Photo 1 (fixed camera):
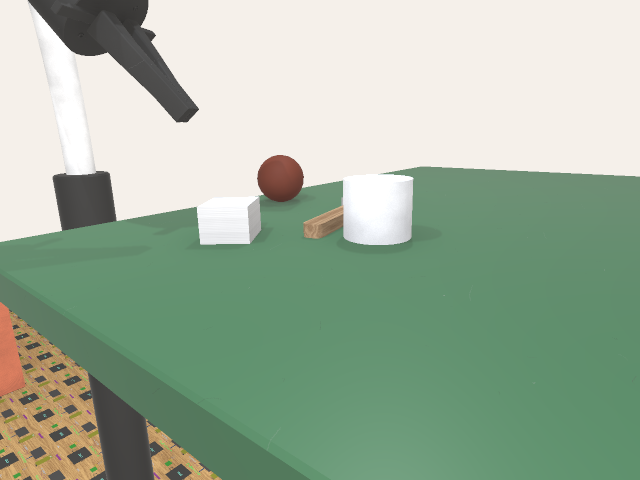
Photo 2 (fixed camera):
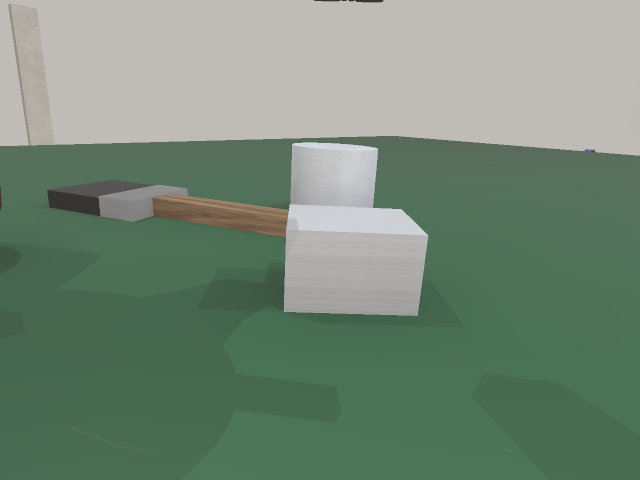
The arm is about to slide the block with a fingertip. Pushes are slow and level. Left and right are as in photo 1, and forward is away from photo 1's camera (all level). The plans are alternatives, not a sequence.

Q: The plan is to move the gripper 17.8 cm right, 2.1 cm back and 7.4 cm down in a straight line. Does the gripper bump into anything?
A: Yes

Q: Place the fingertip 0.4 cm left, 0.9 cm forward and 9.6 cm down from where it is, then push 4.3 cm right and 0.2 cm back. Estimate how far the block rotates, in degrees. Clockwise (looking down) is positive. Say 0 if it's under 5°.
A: 42

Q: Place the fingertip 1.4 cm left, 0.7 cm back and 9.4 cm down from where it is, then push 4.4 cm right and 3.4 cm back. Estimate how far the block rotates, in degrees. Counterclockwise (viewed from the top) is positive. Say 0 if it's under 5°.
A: 39

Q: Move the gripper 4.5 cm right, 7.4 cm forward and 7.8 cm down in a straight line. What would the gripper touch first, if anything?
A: Nothing

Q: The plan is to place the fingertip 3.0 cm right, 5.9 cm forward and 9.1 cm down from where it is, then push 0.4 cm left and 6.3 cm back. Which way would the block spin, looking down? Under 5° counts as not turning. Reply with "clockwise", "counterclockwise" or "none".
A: counterclockwise

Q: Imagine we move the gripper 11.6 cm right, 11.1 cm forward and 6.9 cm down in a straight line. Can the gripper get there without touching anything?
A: Yes

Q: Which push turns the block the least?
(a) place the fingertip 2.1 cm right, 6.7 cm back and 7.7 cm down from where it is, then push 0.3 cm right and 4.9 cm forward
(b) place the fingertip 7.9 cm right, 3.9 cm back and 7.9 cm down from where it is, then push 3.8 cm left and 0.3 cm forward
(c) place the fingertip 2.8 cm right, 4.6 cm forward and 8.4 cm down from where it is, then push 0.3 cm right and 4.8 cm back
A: (c)
